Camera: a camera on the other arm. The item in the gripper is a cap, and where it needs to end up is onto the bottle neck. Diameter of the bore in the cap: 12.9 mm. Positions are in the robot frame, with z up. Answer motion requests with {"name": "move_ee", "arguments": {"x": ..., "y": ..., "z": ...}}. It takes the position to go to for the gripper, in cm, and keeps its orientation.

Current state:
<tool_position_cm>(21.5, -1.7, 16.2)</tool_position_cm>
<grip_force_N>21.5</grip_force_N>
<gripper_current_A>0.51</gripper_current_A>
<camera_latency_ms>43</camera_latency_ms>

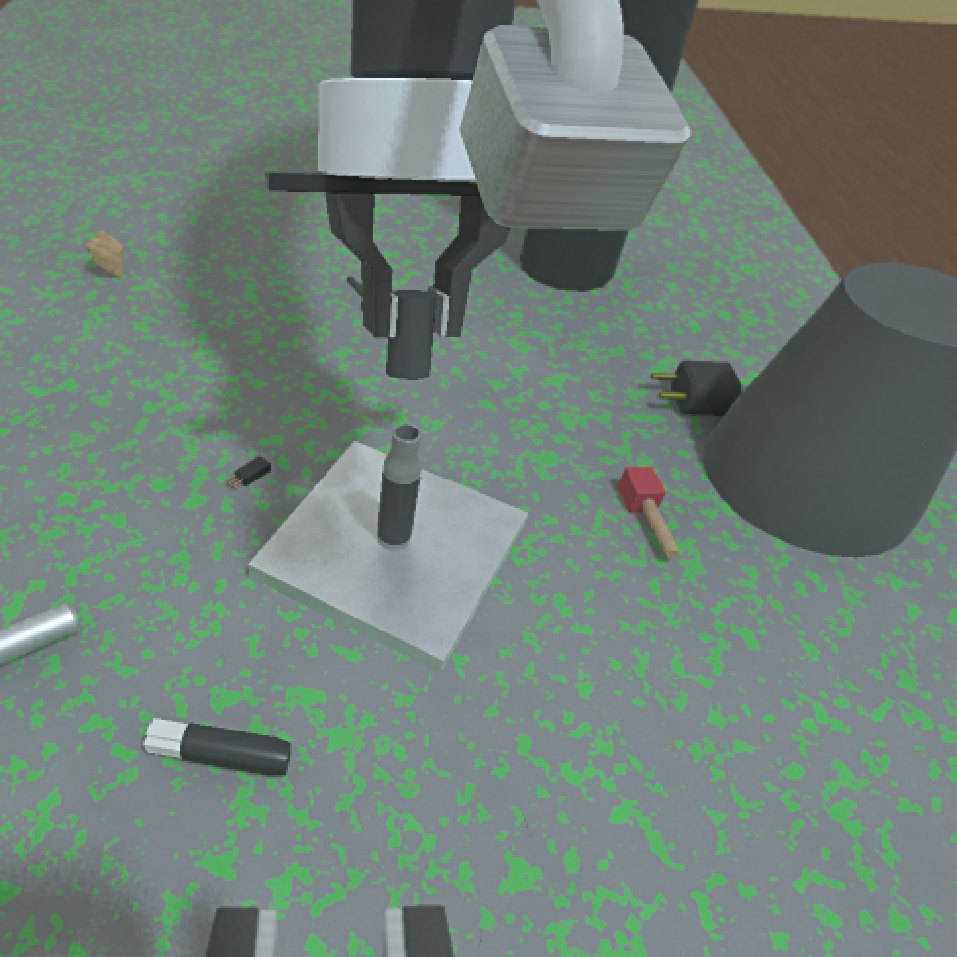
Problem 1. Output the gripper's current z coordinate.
16.2
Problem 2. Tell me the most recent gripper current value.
0.51 A
